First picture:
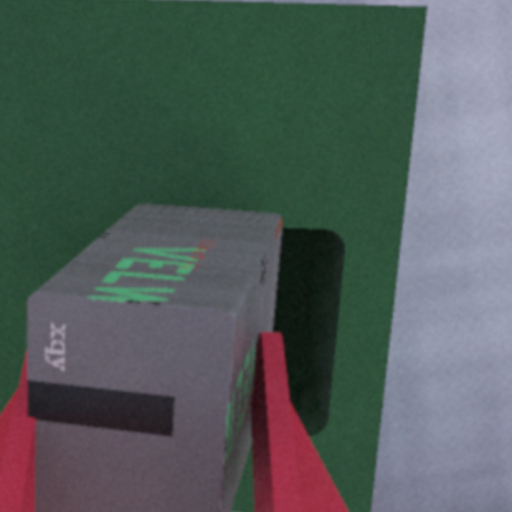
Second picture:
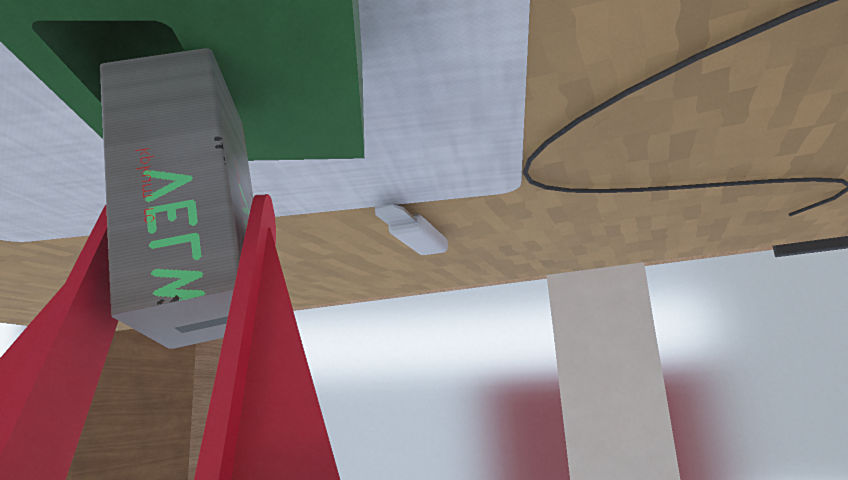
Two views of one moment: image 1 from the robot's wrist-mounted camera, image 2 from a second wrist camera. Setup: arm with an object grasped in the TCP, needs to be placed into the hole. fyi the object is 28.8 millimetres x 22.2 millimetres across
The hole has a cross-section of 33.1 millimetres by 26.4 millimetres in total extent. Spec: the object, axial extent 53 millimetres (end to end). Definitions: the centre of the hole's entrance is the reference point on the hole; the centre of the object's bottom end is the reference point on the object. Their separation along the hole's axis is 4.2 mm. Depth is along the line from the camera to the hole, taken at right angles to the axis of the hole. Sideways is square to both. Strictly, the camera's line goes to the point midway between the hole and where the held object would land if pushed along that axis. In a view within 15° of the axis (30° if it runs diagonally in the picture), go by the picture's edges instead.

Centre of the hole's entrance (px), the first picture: (251, 332)
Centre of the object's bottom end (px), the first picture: (201, 302)
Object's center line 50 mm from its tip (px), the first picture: (130, 420)
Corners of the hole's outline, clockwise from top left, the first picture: (173, 223), (347, 229), (326, 437), (162, 428)
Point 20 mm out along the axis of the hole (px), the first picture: (262, 361)
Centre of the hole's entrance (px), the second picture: (133, 69)
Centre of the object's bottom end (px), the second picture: (179, 98)
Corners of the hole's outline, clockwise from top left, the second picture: (23, 20), (167, 20), (216, 107), (106, 108)
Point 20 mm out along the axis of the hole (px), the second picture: (124, 153)
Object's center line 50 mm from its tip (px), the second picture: (200, 306)
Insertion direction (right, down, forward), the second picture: [-0.05, -0.96, 0.28]
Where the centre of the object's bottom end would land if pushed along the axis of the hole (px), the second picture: (180, 82)
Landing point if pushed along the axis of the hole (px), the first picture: (200, 297)
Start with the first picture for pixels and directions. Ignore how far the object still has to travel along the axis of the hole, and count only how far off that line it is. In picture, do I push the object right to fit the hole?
Yes
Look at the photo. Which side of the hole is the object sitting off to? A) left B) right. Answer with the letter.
A
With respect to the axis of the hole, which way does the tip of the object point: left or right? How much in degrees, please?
Right, 11°
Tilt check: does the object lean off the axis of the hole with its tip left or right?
Right
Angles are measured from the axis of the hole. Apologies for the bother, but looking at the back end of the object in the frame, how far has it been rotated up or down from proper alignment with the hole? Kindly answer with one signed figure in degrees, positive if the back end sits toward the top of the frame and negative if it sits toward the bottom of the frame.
-5°
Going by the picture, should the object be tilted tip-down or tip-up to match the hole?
tip-down
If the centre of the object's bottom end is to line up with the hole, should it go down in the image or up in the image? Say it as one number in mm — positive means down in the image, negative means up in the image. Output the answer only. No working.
5
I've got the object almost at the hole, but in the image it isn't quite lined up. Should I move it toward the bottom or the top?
bottom
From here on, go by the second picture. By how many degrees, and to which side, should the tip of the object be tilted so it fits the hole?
7° to the right
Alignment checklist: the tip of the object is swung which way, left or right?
left
